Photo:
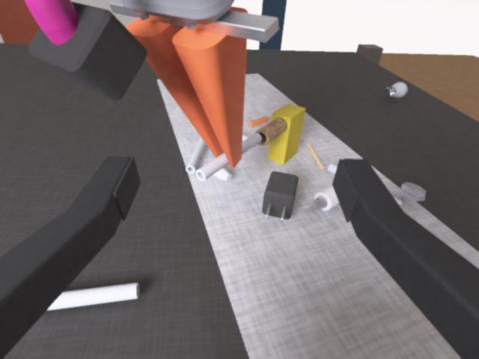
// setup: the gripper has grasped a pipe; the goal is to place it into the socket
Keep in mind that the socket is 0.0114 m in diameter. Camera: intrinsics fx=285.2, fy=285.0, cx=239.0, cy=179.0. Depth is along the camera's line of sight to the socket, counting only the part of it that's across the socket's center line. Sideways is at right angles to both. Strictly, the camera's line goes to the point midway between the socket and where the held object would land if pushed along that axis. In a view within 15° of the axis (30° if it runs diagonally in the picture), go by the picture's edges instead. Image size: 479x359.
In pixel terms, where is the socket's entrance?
(261, 138)

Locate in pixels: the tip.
(257, 137)

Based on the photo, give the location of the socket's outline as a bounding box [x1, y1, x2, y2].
[256, 132, 266, 143]

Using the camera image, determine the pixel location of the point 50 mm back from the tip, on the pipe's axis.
(224, 159)

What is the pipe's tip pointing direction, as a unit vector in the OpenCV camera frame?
[0.59, -0.46, 0.66]

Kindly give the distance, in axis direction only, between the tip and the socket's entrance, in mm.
7.7 mm

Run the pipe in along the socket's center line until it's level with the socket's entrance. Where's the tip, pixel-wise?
(261, 135)

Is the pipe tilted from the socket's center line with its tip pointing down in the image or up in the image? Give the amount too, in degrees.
0°

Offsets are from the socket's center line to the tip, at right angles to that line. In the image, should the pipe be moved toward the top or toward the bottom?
Bottom

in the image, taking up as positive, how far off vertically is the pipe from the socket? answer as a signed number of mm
+2.2 mm

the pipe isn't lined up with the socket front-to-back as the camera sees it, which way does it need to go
back, away from the camera

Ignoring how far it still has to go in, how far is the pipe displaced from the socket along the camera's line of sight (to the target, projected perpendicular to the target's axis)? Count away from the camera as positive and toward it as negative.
-2.5 mm
